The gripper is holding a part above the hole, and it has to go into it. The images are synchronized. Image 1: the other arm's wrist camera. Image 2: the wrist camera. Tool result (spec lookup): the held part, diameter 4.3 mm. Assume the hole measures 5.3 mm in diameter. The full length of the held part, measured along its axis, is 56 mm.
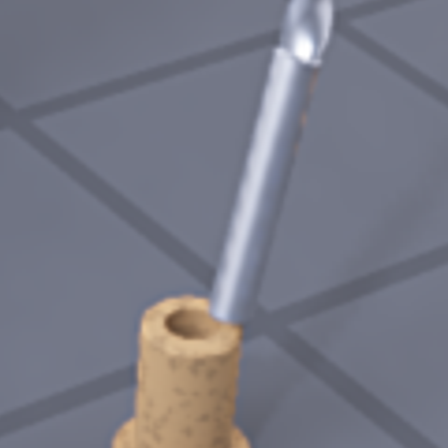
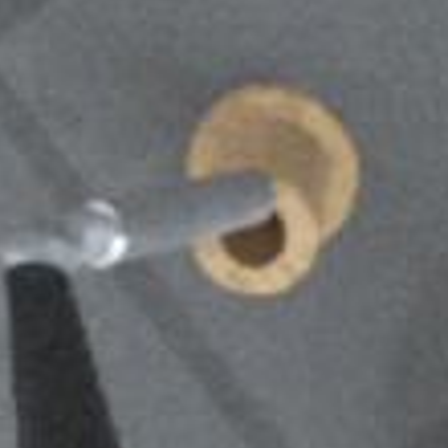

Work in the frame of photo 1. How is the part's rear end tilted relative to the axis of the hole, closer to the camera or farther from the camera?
Farther
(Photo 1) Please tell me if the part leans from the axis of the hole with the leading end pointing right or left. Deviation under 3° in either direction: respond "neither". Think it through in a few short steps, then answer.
Leading end at [228, 319]
20 mm back along its center line: [283, 111]
If it were straight, that would be at [246, 131]
The difference has a component of 36.3 px right
At about 11.23 px/mm, that's 36.3 / 11.23 = 3.2 mm
Its rear end leans asin(3.2 / 20) = 9° that way, so its leading end points left
So: Left
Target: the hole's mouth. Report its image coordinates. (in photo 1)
[192, 324]
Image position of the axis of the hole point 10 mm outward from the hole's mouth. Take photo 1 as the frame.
[199, 233]
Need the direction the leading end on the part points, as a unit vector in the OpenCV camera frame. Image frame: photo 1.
[-0.24, 0.89, 0.39]
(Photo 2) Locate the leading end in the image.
[251, 194]
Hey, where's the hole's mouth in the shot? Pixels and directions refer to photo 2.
[252, 234]
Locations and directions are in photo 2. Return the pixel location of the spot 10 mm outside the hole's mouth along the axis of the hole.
[238, 280]
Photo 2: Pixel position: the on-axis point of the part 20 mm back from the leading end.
[128, 225]
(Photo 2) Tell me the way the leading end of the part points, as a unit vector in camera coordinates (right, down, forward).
[0.53, 0.07, 0.85]
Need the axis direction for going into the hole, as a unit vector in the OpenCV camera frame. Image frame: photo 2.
[0.23, -0.11, 0.97]
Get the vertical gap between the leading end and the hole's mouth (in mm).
0.8
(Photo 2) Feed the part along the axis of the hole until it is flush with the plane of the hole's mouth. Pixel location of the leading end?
[252, 191]
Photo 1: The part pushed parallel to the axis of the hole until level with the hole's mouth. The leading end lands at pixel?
[227, 326]
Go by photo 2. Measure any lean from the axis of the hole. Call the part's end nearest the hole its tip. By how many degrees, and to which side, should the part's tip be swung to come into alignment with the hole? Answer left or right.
21 degrees, left
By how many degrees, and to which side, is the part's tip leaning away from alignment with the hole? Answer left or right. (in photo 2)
21 degrees, right
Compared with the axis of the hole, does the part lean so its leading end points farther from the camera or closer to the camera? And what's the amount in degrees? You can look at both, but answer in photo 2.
4° farther
